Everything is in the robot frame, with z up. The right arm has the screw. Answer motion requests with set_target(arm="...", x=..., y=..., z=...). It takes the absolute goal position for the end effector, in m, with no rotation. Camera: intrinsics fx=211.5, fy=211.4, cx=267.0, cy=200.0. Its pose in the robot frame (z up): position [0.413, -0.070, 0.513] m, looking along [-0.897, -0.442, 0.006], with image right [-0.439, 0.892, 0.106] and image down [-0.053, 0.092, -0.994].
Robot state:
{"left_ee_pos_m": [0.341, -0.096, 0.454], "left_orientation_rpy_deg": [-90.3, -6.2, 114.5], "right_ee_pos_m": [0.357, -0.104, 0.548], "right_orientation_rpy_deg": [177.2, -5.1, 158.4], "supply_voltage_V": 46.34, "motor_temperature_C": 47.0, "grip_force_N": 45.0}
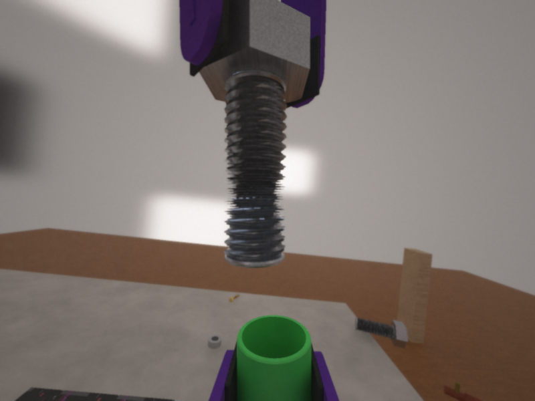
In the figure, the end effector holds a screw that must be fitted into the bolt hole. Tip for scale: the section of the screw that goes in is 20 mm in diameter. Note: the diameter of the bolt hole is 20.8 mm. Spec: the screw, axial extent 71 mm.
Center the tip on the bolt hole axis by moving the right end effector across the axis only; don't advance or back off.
set_target(arm="right", x=0.354, y=-0.099, z=0.549)

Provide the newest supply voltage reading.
46.34 V

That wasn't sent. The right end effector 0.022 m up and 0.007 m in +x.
set_target(arm="right", x=0.364, y=-0.104, z=0.570)
